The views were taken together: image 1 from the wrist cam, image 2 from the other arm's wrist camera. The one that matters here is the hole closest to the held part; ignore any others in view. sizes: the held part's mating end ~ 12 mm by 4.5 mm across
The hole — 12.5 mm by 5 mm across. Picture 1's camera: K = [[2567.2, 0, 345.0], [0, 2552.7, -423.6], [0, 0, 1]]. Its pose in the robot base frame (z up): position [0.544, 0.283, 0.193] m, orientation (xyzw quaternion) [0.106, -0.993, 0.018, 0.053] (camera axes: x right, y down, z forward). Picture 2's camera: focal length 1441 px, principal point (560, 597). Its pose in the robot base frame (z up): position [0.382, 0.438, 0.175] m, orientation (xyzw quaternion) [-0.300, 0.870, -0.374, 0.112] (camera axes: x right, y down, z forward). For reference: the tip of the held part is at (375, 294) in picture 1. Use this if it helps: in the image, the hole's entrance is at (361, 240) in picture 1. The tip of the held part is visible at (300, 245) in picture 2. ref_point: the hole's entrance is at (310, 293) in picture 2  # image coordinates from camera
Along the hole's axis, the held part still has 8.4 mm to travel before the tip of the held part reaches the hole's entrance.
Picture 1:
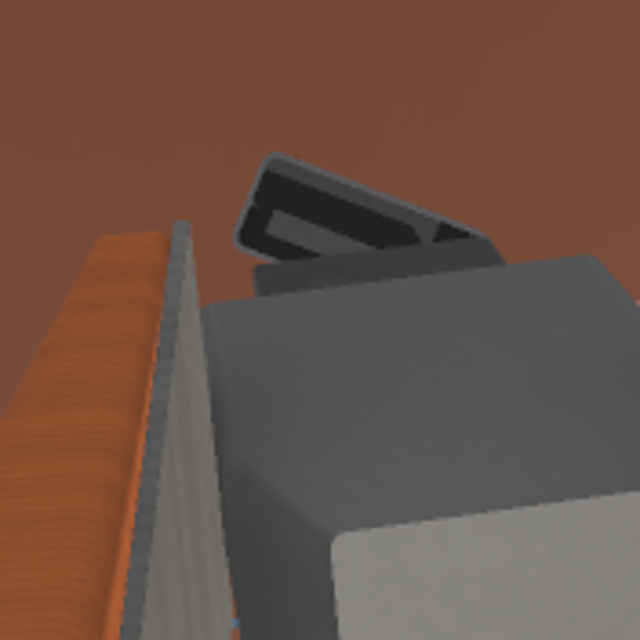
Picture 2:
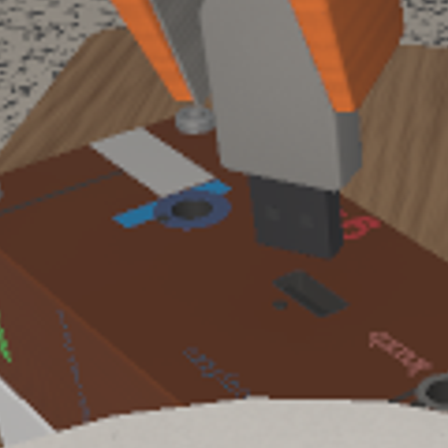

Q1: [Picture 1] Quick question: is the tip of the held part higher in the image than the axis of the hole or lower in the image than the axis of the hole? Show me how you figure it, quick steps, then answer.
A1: Tip at (375, 294), hole at (361, 240)
Gap along the axis ≈ 8.4 mm
Pushed straight in, it lands at (356, 254)
Its miss has a component of 13.3 px down in the image
Scale that way ≈ 18.88 px/mm
Offset = 13.3 / 18.88 = 0.7 mm
Final answer: Lower
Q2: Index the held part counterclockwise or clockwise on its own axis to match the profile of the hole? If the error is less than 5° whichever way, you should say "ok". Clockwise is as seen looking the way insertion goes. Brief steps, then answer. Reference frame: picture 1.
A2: Across its tip, its midline runs from (255, 309) to (493, 278)
Matched to the hole, that would run from (263, 251) to (485, 336)
So it's rolled about 28° counterclockwise
Final answer: Clockwise
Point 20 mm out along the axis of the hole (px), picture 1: (411, 343)
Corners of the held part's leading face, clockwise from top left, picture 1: (250, 264), (489, 233), (498, 323), (259, 354)
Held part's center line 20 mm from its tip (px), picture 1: (432, 414)
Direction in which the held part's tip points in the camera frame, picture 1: [-0.11, 0.03, 0.99]
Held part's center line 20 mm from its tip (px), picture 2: (286, 113)
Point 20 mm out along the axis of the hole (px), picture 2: (296, 169)
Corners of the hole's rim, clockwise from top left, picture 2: (272, 282), (299, 270), (348, 305), (320, 317)
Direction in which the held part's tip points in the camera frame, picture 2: [-0.03, 0.72, 0.69]
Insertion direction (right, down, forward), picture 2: [-0.03, 0.72, 0.69]
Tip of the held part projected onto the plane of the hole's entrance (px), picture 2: (305, 295)
